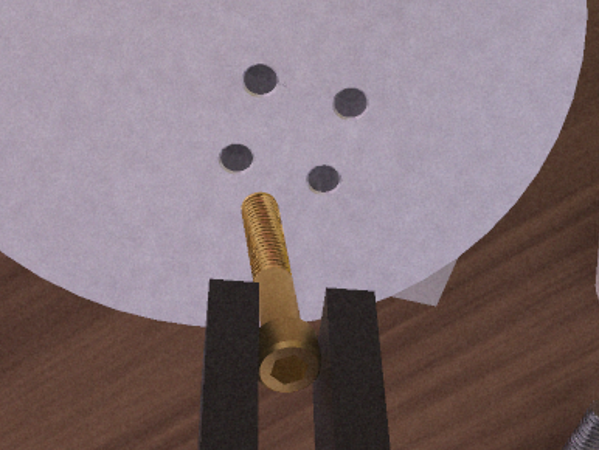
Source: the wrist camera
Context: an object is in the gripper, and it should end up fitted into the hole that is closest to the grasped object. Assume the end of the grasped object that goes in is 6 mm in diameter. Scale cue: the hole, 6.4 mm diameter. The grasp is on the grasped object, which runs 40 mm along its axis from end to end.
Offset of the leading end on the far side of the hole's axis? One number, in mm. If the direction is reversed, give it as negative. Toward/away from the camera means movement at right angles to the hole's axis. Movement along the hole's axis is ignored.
-4
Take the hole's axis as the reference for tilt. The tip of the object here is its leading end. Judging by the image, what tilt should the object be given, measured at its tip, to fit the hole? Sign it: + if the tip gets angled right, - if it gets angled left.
6°
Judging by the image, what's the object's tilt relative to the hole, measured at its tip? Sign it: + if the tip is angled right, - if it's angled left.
-6°
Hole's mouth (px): (260, 80)
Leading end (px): (259, 206)
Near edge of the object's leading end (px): (259, 191)
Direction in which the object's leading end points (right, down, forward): [-0.17, -0.63, 0.75]
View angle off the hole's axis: 29°
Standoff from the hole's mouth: 48 mm
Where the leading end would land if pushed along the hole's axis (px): (260, 61)
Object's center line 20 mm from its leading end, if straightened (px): (259, 283)
